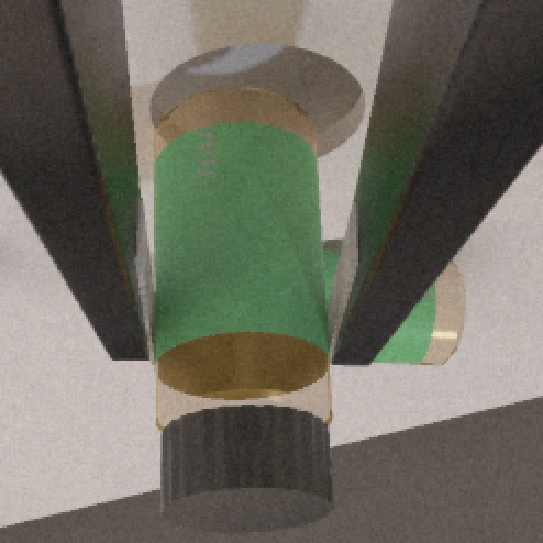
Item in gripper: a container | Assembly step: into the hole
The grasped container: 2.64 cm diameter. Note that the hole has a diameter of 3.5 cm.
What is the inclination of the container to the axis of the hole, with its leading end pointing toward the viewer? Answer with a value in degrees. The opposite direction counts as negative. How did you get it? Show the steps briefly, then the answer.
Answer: If it were straight, the container would be seen about 57° from end-on
It's seen about 55° from end-on
Its rear end leans 57 - 55 = 2° toward the viewer, so its leading end points away from the viewer
Final answer: -2

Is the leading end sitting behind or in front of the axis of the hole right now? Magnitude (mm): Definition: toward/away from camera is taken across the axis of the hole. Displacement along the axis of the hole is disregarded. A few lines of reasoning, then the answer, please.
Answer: Leading end at (234, 129), hole at (257, 112)
Gap along the axis ≈ 1.9 mm
Pushed straight in, it lands at (234, 119)
Its miss has a component of 6.3 px away from the viewer
Scale that way ≈ 3.56 px/mm
Offset = 6.3 / 3.56 = 1.8 mm
Final answer: 1.8 mm behind

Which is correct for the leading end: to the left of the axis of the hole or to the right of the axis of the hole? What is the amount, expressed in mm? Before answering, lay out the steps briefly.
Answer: Leading end at (234, 129), hole at (257, 112)
Gap along the axis ≈ 1.9 mm
Pushed straight in, it lands at (234, 119)
Its miss has a component of 23.0 px to the left
Scale that way ≈ 6.12 px/mm
Offset = 23.0 / 6.12 = 3.8 mm
Final answer: 3.8 mm left

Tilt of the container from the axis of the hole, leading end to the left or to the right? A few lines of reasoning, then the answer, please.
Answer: Leading end at (234, 129)
50 mm back along its center line: (243, 415)
If it were straight, that would be at (232, 418)
The difference has a component of 11.2 px to the right
At about 6.66 px/mm, that's 11.2 / 6.66 = 1.7 mm
Its rear end leans asin(1.7 / 50) = 2° that way, so its leading end points to the left
Final answer: left

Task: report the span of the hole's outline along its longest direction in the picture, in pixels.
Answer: 215

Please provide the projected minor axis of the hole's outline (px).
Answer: 126

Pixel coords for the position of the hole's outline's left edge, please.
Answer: (150, 114)

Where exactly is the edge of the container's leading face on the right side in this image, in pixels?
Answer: (302, 126)

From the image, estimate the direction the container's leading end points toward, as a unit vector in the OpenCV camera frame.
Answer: [-0.02, -0.95, 0.31]

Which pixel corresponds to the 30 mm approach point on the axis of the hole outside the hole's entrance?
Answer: (257, 280)

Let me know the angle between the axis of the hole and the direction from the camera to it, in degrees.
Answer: 56
